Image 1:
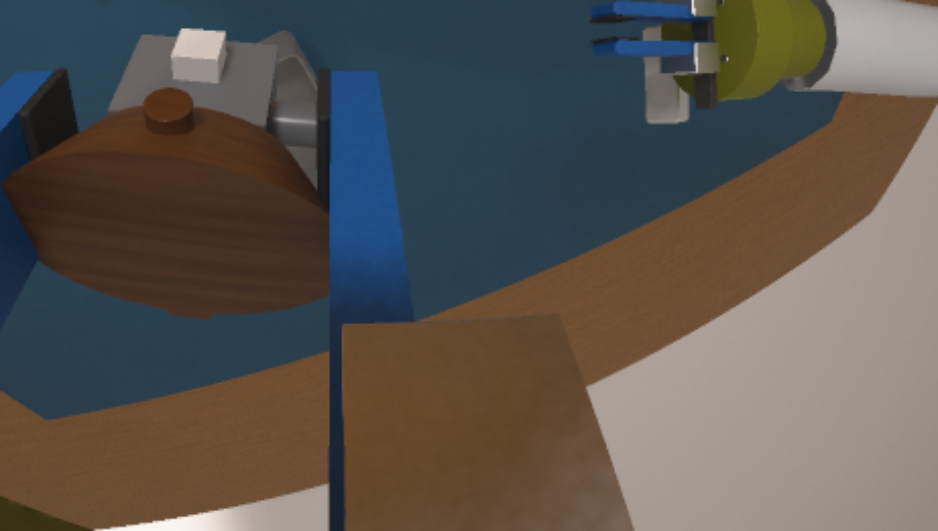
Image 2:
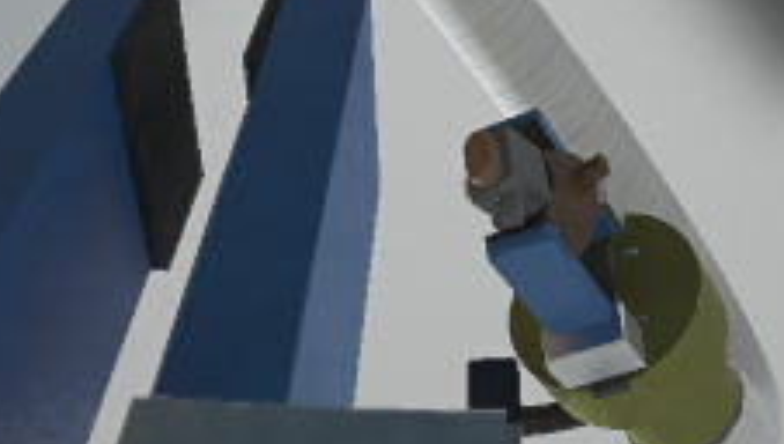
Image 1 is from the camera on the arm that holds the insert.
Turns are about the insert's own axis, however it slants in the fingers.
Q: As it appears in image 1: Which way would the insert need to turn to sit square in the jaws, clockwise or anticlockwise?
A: anticlockwise
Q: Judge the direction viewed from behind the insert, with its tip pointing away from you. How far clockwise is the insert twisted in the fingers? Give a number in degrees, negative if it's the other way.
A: 4.9
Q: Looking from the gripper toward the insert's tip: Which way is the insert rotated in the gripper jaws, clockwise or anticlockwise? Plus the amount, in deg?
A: 4.9° clockwise
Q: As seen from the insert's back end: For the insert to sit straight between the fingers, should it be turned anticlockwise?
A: yes
